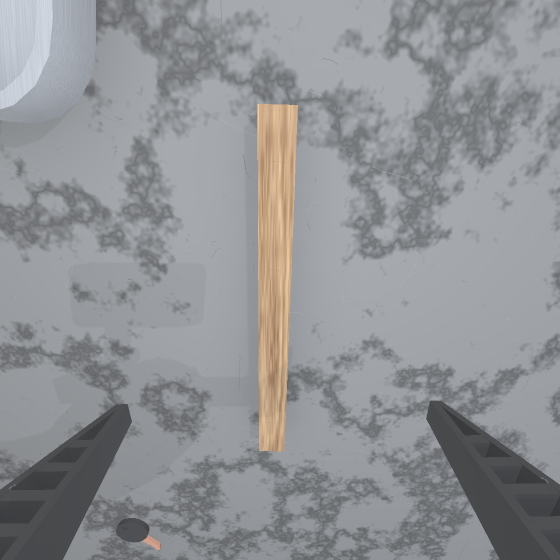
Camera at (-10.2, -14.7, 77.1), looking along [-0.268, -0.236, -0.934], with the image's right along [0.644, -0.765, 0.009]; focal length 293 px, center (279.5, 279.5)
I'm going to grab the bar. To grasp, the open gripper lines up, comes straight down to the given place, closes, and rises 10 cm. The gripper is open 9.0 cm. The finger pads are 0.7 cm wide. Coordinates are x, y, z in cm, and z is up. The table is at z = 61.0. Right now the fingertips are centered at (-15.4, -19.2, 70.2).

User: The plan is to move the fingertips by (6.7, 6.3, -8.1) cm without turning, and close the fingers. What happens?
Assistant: It's held firmly, and lifts cleanly.

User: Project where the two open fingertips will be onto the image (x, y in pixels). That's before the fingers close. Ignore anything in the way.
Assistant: (167, 113) and (367, 112)

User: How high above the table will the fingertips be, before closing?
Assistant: 1.1 cm
